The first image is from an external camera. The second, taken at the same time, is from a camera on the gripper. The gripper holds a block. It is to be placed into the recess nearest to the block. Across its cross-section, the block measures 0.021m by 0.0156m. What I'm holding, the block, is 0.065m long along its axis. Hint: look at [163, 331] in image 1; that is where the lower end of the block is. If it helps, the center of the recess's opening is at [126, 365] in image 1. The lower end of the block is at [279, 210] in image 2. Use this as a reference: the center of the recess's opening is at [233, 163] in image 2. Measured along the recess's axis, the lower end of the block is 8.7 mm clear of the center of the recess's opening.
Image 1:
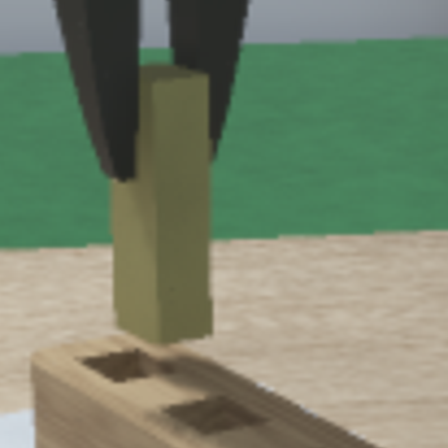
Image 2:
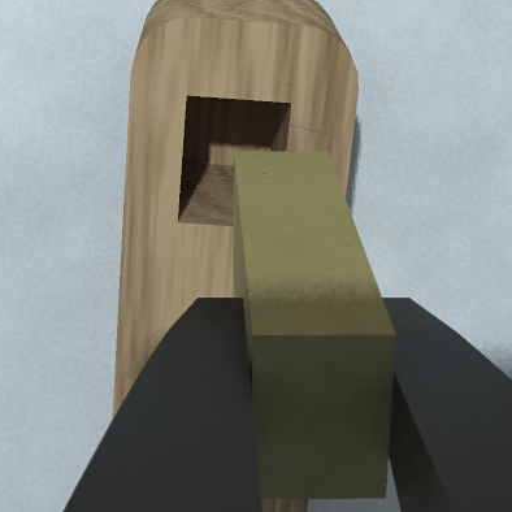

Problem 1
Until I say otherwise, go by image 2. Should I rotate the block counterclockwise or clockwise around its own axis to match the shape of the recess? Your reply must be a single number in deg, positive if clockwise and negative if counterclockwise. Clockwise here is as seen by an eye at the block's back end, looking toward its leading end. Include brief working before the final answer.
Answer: Across its leading end, its midline runs from [233, 210] to [325, 210]
Matched to the recess, that would run from [233, 207] to [325, 213]
So it's rolled about 4° counterclockwise
So: +4

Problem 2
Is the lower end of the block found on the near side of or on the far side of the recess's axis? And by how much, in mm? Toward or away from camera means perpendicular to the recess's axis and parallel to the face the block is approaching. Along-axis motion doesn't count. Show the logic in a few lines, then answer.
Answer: Image 2: leading end at [279, 210], recess at [233, 163]
Image 1: leading end at [163, 331], recess at [126, 365]
Let g be the gap along the axis, d the offset away from image 2's camera, and s the offset to the right in image 2
s ≈ 6.9 mm
In image 2 it looks 8.4 mm out along the axis: 0.32 g + 0.95 d - 0.05 s = 8.4
In image 1 it looks 8.0 mm out along the axis: 0.96 g - 0.23 d + 0.18 s = 8.0
Solving: g = 8.6 mm, d = 6.3 mm
So: Far side, 6.3 mm

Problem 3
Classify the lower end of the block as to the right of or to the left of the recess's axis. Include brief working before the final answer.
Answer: Leading end at [279, 210], recess at [233, 163]
Gap along the axis ≈ 8.7 mm
Pushed straight in, it lands at [276, 193]
Its miss has a component of 39.4 px right
Scale that way ≈ 5.69 px/mm
Offset = 39.4 / 5.69 = 6.9 mm
So: Right

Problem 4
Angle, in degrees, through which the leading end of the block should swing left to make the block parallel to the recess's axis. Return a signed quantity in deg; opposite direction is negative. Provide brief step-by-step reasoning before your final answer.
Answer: Leading end at [279, 210]
50 mm back along its center line: [308, 355]
If it were straight, that would be at [304, 355]
The difference has a component of 4.4 px right
At about 8.03 px/mm, that's 4.4 / 8.03 = 0.5 mm
Its back end leans asin(0.5 / 50) = 1° that way, so its leading end points left
So: -1
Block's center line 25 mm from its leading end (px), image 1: [161, 233]
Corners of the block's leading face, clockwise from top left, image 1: [114, 327], [167, 317], [212, 336], [158, 346]
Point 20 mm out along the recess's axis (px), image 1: [123, 288]
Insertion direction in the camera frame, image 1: [0.02, 0.93, 0.37]
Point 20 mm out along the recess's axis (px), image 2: [235, 204]
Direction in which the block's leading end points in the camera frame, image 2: [-0.01, -0.32, 0.95]
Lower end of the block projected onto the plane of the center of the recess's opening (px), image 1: [164, 365]

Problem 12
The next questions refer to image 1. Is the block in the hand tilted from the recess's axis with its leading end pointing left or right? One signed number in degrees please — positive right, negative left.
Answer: -1

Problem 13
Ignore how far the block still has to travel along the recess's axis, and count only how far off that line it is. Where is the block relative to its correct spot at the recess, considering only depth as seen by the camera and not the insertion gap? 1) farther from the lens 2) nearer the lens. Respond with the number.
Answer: 2
